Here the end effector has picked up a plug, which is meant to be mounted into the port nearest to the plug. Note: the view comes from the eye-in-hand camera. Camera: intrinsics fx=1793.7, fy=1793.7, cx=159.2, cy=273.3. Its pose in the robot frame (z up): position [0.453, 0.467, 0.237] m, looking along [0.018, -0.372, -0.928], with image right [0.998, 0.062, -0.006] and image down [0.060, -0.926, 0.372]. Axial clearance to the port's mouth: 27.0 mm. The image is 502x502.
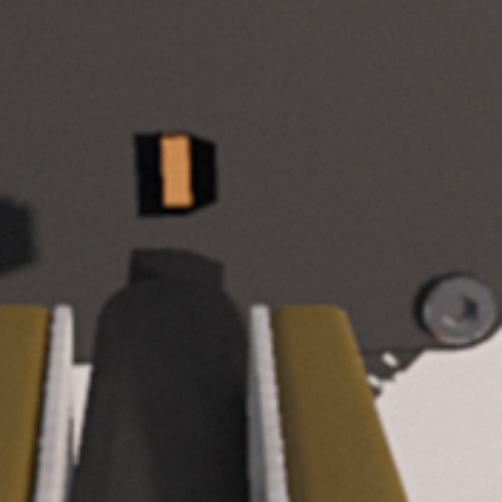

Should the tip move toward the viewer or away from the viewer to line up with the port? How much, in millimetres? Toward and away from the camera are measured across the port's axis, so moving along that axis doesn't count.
Toward, 0.8 mm

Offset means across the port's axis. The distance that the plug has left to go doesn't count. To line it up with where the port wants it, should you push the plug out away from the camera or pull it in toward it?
Pull in

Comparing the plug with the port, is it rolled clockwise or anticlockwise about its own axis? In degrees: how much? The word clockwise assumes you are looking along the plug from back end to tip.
Clockwise, 3°

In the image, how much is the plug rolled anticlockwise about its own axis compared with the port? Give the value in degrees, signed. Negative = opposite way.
-3

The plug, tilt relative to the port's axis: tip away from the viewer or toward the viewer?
Toward

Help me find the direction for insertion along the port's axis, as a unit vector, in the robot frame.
[0.00, 0.00, -1.00]

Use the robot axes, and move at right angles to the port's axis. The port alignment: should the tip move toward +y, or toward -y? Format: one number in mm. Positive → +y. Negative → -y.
0.8

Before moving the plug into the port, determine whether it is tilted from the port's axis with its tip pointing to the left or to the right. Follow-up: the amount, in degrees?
Right, 2°

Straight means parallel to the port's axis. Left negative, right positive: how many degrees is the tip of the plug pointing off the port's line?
2°

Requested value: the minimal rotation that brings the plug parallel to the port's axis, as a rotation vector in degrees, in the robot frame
[-4, 2, 0]
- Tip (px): (177,292)
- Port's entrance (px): (176,174)
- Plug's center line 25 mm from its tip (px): (165,461)
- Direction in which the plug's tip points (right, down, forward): [0.04, -0.44, 0.90]
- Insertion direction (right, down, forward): [0.01, -0.37, 0.93]
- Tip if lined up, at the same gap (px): (177,283)
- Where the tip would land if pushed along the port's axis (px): (176,182)
